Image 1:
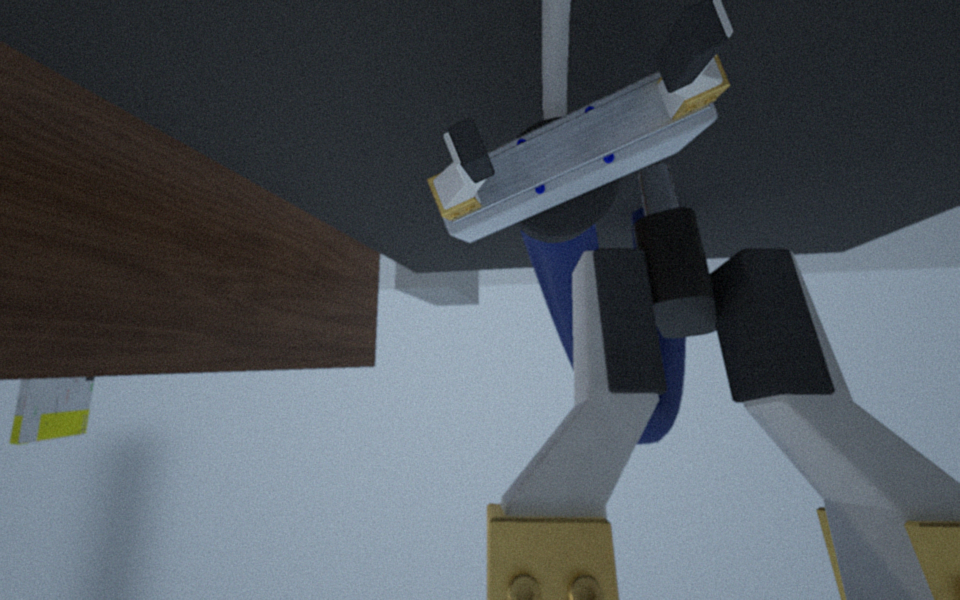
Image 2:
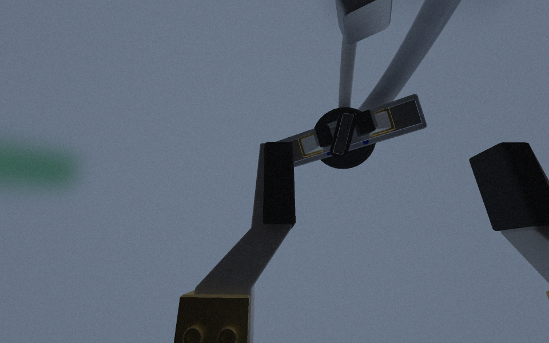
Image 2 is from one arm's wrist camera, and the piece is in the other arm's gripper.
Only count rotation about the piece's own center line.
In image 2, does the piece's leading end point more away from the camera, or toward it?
toward
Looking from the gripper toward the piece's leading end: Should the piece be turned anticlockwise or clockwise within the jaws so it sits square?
clockwise
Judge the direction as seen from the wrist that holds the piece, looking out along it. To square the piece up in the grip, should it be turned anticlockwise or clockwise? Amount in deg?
clockwise, 31°
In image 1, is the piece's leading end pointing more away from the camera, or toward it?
away
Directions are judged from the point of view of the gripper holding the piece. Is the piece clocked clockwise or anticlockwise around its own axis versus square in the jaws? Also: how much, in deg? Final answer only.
anticlockwise, 31°
